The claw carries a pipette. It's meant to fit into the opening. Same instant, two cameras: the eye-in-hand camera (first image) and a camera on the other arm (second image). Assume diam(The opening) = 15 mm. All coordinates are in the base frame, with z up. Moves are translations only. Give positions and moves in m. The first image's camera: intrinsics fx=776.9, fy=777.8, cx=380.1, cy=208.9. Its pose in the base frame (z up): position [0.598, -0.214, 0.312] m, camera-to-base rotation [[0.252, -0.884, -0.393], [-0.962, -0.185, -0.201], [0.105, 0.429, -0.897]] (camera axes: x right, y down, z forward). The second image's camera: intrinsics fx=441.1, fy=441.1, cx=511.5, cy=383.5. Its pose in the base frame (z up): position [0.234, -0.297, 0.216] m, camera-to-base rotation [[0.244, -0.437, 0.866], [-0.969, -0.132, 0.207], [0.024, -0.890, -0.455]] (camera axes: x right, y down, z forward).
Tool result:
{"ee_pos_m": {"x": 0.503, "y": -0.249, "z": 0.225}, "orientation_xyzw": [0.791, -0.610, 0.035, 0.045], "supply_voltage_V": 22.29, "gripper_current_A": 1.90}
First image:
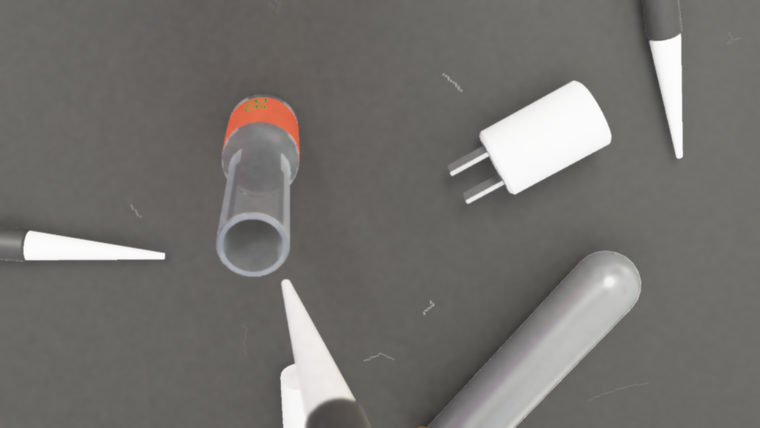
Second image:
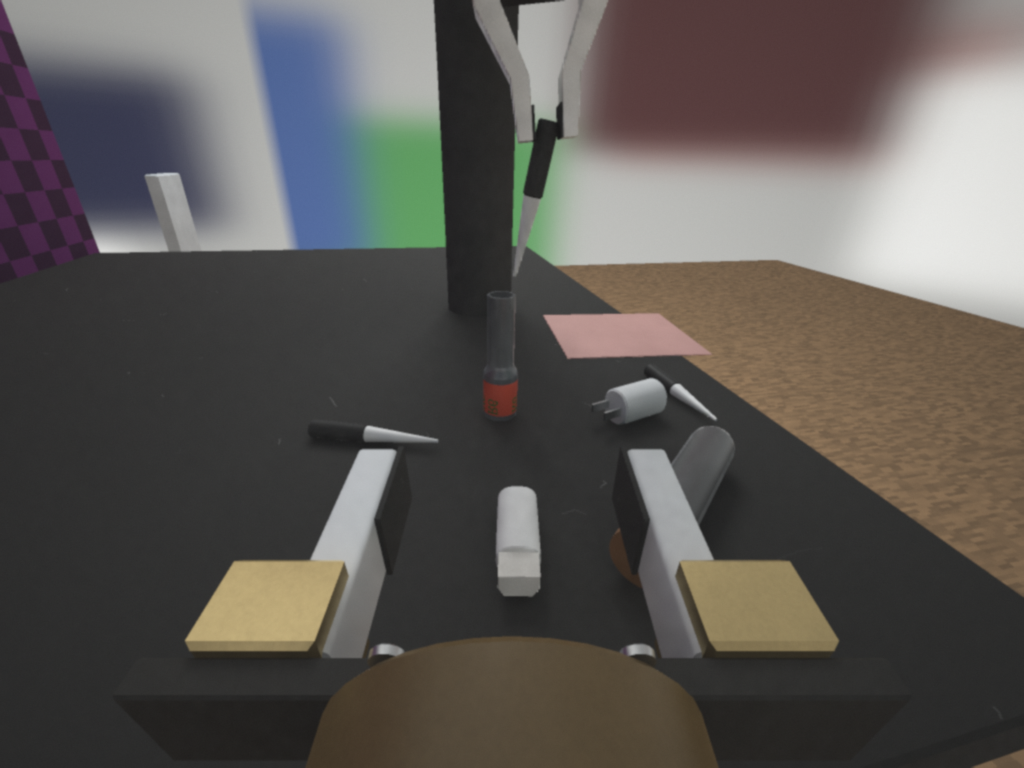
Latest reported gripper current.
1.90 A
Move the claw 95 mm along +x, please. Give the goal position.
{"x": 0.598, "y": -0.249, "z": 0.225}
